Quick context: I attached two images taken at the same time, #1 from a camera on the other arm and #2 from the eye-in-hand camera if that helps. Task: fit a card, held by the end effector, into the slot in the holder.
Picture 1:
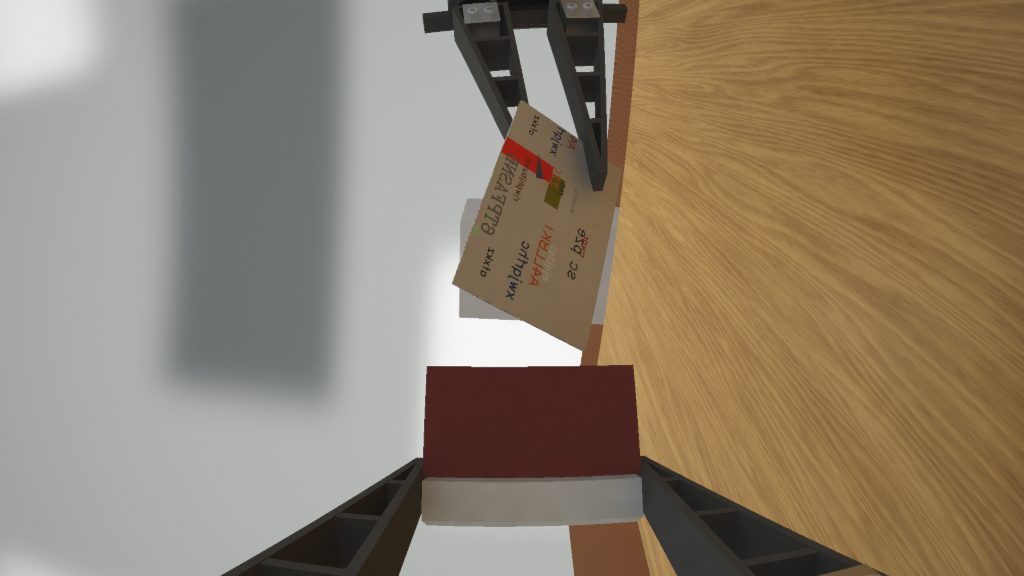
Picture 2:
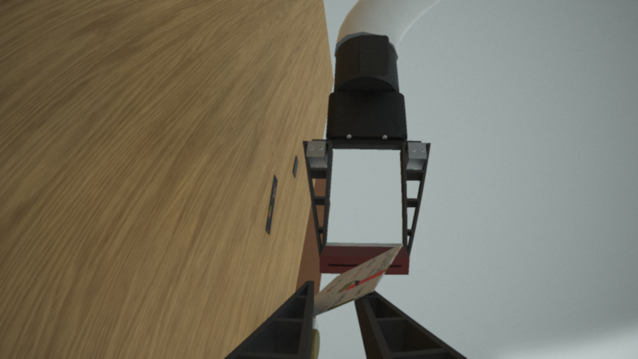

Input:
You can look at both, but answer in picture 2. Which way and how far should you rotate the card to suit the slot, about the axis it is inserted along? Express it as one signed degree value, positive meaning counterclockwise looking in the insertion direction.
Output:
-31°

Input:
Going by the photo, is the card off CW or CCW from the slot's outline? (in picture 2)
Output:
It's off 31° CCW.

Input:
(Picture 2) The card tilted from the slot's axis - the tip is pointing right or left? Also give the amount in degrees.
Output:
Right, 15 degrees

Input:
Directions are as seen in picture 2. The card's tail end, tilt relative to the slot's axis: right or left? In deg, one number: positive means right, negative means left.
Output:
-15

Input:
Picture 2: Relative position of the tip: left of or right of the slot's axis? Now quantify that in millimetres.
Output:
Right, 3.2 mm

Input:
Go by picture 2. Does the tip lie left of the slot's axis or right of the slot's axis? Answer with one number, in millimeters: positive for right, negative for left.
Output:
3.2

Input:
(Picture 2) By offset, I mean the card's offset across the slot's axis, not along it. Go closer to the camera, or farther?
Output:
Farther.

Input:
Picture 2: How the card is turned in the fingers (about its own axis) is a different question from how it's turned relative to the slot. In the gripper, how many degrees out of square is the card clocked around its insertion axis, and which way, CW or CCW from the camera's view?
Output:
32° CCW
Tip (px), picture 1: (522, 320)
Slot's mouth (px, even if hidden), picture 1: (530, 372)
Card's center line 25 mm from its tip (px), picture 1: (540, 257)
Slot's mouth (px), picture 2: (364, 265)
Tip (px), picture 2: (368, 261)
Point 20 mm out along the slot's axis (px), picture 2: (364, 274)
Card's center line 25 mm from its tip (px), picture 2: (358, 272)
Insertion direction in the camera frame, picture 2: [0.13, -0.03, 0.99]
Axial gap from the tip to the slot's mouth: 15.3 mm
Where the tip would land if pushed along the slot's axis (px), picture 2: (368, 255)
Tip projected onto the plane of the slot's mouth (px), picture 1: (523, 365)
